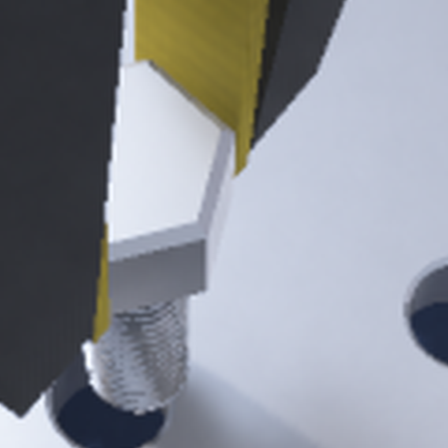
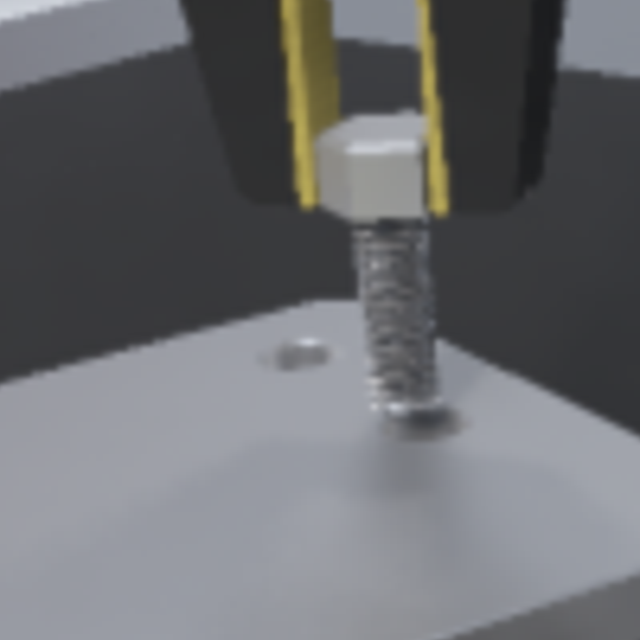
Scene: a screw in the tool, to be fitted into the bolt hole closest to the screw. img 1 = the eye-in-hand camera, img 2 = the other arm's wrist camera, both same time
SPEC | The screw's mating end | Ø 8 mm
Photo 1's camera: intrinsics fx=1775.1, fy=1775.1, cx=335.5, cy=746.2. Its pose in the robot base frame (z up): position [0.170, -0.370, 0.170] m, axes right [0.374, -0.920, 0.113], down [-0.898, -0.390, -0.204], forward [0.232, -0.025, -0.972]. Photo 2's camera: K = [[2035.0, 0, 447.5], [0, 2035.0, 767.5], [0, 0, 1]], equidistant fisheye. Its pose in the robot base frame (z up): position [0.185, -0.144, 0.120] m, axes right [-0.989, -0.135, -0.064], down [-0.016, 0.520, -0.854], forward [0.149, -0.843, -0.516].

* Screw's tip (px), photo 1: [138, 366]
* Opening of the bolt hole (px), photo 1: [110, 397]
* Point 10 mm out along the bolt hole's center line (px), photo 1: [108, 342]
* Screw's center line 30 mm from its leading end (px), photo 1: [121, 158]
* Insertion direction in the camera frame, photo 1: [-0.11, 0.20, 0.97]
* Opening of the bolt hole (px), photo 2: [424, 423]
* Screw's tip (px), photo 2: [403, 399]
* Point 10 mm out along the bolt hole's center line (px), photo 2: [418, 336]
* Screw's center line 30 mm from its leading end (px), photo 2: [383, 133]
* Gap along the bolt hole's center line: 2.4 mm
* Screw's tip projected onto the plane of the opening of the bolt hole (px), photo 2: [405, 419]
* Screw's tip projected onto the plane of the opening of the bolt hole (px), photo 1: [138, 378]
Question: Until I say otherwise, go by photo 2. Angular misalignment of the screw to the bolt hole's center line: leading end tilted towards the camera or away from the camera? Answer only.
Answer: Away
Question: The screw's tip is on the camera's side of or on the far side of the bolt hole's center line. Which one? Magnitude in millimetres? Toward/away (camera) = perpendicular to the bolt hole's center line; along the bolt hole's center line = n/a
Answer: Far side, 1.8 mm
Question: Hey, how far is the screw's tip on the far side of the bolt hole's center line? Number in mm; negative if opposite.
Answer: 1.8
